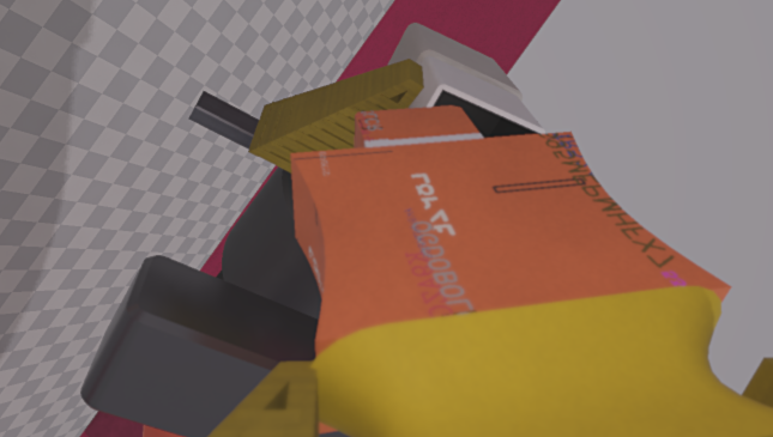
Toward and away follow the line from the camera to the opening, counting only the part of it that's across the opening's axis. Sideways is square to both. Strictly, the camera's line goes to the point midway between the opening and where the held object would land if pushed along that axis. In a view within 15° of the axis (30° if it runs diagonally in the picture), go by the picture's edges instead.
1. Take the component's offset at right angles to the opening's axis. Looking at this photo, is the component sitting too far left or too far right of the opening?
It's sitting too far left.
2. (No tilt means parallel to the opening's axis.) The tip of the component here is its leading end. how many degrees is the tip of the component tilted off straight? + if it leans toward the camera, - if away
+7.7°
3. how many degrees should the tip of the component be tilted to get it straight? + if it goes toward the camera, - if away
-7.7°
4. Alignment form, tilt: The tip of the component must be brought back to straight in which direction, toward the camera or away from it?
The tip must be brought back 7.7° away from the camera.
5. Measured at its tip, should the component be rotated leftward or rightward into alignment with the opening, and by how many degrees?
Rightward, 5.9°
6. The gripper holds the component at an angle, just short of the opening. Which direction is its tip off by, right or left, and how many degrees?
Left, 5.9 degrees
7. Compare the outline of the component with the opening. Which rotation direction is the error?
Counterclockwise
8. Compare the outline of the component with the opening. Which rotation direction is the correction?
Clockwise
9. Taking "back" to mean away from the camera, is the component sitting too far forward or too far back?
too far forward
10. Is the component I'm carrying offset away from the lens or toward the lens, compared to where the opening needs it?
It's offset toward the lens.
